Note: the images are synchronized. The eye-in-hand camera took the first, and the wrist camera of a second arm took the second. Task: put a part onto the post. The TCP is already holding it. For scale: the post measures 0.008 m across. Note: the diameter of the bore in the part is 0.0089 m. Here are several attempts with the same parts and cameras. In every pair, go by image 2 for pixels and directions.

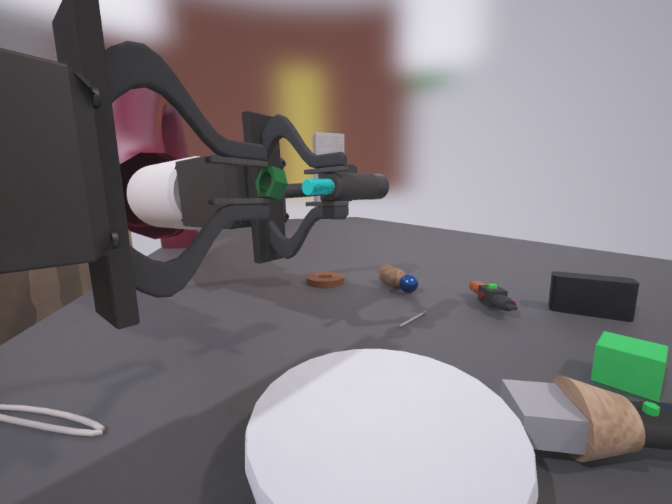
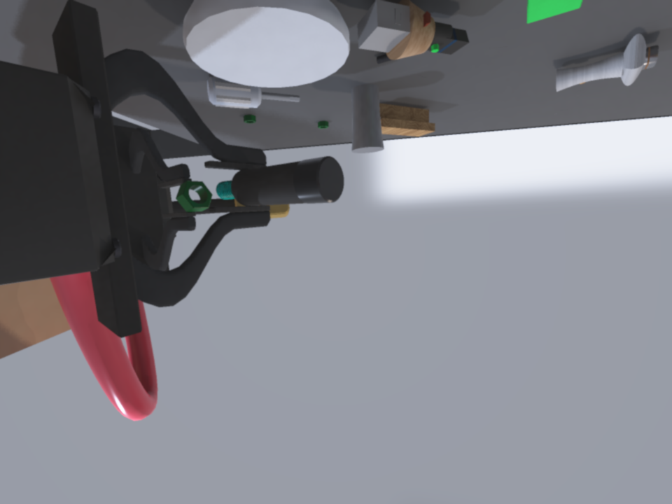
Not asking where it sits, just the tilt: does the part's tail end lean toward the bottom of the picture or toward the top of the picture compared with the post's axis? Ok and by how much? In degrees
down, 13°
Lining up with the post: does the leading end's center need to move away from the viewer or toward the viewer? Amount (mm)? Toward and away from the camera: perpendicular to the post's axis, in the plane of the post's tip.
away, 4 mm
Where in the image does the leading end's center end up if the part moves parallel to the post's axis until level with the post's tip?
[216, 192]

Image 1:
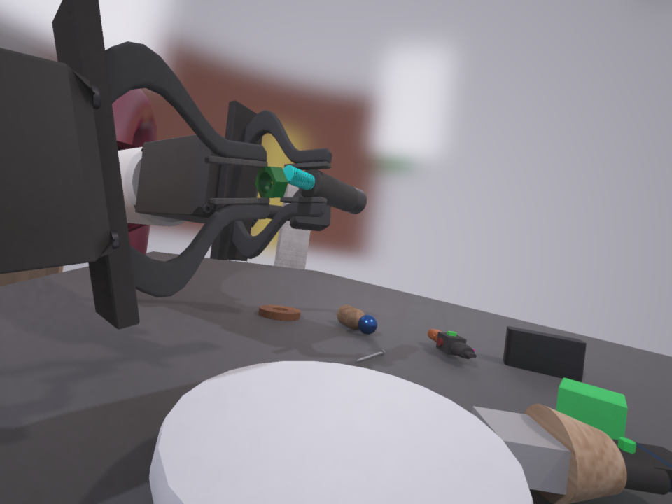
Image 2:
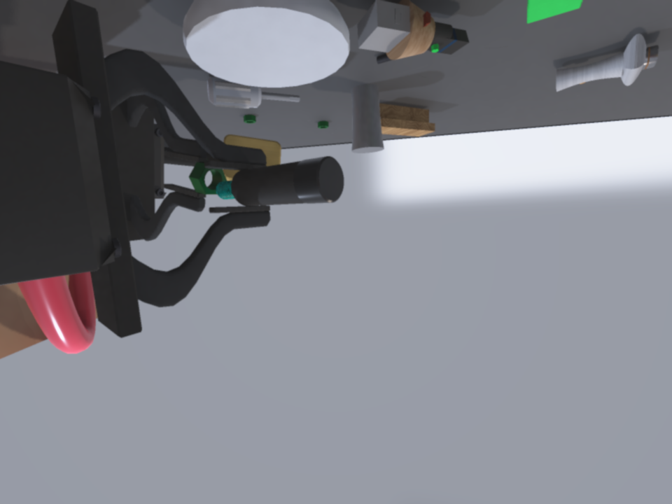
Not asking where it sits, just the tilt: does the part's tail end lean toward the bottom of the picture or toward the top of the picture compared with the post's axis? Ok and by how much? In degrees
up, 13°
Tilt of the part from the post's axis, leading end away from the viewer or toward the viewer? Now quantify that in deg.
away, 3°
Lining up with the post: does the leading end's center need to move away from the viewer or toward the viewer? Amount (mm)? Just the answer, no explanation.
away, 2 mm
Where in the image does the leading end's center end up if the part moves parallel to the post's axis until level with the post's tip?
[216, 179]
